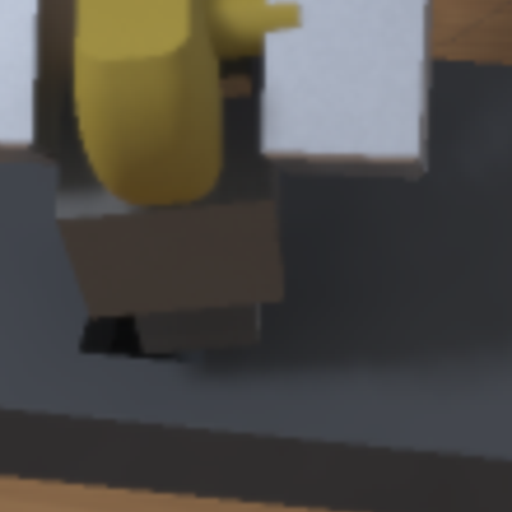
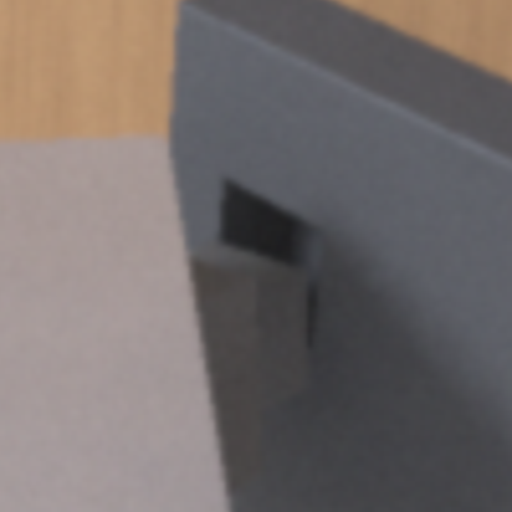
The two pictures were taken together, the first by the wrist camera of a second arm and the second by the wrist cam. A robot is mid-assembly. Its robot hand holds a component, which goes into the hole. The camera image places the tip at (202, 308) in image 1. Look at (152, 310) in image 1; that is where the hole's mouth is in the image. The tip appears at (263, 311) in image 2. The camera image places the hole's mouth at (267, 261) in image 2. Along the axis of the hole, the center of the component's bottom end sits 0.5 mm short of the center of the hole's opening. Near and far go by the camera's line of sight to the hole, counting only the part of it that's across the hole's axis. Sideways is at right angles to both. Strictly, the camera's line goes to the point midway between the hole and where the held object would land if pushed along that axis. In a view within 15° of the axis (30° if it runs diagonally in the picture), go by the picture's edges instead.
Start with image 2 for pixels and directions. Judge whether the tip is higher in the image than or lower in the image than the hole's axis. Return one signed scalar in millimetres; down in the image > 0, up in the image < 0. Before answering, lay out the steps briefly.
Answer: Tip at (263, 311), hole at (267, 261)
Gap along the axis ≈ 0.5 mm
Pushed straight in, it lands at (267, 309)
Its miss has a component of 43.4 px down in the image
Scale that way ≈ 11.21 px/mm
Offset = 43.4 / 11.21 = 3.9 mm
Answer: +3.9
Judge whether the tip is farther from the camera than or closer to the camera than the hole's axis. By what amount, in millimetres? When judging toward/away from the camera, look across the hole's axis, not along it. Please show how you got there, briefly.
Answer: Image 2: tip at (263, 311), hole at (267, 261)
Image 1: tip at (202, 308), hole at (152, 310)
Let g be the gap along the axis, d the offset away from image 2's camera, and s the offset downward in image 2
s ≈ 3.9 mm
In image 2 it looks 2.3 mm out along the axis: 0.77 g + 0.64 d - 0.01 s = 2.3
In image 1 it looks -0.5 mm out along the axis: 0.66 g - 0.68 d + 0.32 s = -0.5
Solving: g = 0.5 mm, d = 3.1 mm
Answer: 3.1 mm farther
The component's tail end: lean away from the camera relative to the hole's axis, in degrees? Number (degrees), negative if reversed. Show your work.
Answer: Tip at (263, 311)
10 mm back along its center line: (184, 347)
If it were straight, that would be at (183, 352)
The difference has a component of 2.5 px closer to the camera
At about 6.97 px/mm, that's 2.5 / 6.97 = 0.4 mm
Its tail end leans asin(0.4 / 10) = 2° that way, so its tip points farther from the camera
Answer: -2
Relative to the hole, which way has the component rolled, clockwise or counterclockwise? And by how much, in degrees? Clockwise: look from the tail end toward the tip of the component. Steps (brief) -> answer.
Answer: Across its tip, its midline runs from (261, 256) to (265, 365)
Matched to the hole, that would run from (270, 260) to (257, 361)
So it's rolled about 11° counterclockwise
Answer: 11° counterclockwise
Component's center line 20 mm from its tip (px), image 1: (172, 162)
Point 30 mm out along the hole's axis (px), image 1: (117, 85)
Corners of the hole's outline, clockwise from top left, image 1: (104, 258), (225, 269), (201, 364), (77, 352)
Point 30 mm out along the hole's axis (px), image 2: (7, 389)
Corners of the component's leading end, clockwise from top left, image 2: (218, 243), (305, 270), (309, 381), (223, 350)
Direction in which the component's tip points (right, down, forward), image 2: [0.68, -0.26, 0.69]
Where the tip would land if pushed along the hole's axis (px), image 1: (202, 311)
